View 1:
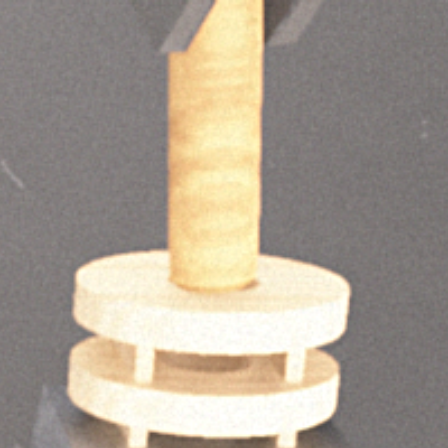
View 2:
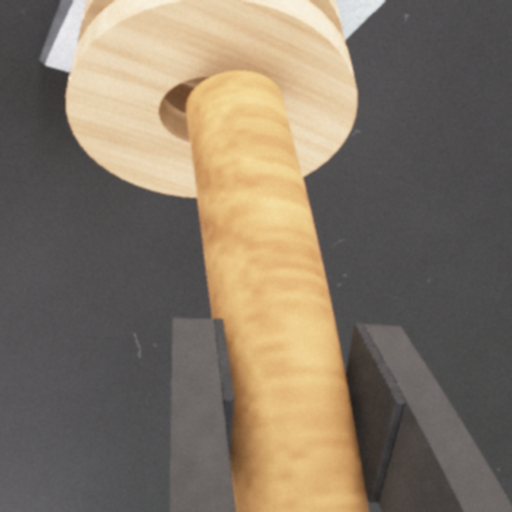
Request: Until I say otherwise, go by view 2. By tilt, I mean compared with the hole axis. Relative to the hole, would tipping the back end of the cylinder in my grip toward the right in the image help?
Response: No
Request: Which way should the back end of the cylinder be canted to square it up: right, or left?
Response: It should be canted left.
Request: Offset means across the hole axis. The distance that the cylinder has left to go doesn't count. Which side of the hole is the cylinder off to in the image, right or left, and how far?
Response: Right, 4.2 mm
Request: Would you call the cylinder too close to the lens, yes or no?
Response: Yes
